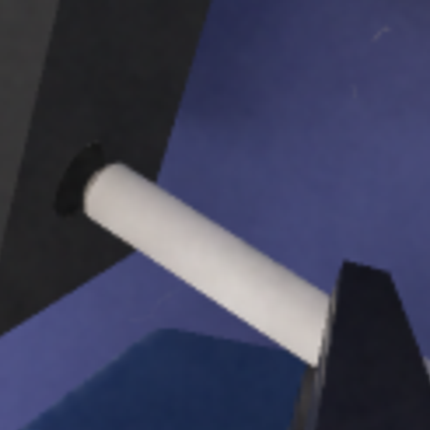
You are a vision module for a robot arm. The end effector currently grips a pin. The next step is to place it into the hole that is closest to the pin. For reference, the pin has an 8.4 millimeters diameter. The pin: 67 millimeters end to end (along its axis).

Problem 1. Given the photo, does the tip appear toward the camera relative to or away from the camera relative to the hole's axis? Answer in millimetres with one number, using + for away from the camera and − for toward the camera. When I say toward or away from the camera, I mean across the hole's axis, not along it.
1.2

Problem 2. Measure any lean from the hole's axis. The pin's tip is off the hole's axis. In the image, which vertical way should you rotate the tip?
Down

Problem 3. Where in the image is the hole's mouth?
(81, 181)

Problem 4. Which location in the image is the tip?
(97, 184)

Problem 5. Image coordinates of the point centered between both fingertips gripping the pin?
(342, 325)

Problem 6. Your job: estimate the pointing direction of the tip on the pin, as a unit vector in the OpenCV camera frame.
[-0.80, -0.51, 0.32]

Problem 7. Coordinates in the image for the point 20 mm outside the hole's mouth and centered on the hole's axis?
(207, 248)

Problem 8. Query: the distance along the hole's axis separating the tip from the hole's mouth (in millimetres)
1.8

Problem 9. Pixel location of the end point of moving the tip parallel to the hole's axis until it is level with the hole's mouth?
(86, 178)

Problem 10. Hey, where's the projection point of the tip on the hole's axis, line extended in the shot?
(92, 187)
